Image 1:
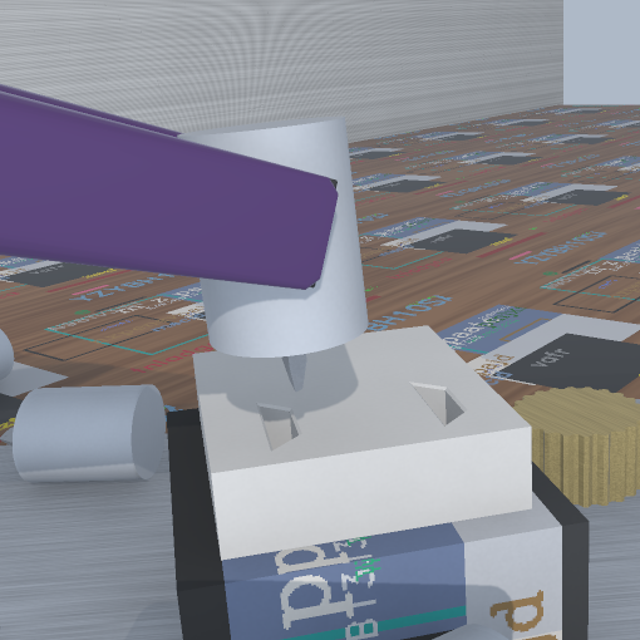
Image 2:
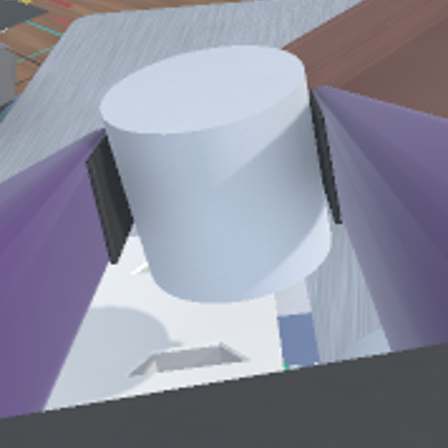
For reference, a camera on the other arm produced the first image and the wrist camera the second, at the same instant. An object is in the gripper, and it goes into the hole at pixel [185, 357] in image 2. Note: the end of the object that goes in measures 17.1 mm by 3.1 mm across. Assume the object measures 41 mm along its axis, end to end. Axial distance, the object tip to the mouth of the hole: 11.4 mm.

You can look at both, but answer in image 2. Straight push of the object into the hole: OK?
Not yet. Tilt the object's tail end 3.3° to the right and 2.1° away from the viewer, pivoting on its tip. Shift the object 1.33 cm to the left and 0.07 cm toward the viewer. Then guide it straight in.
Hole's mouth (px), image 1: (279, 422)
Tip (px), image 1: (296, 385)
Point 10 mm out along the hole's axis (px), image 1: (274, 369)
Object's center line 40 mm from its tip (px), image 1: (262, 135)
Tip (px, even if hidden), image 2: (249, 292)
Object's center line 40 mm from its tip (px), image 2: (203, 95)
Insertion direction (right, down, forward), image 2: [0.14, 0.84, 0.52]
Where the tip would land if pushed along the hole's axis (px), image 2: (257, 340)
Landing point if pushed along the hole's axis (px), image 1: (302, 449)
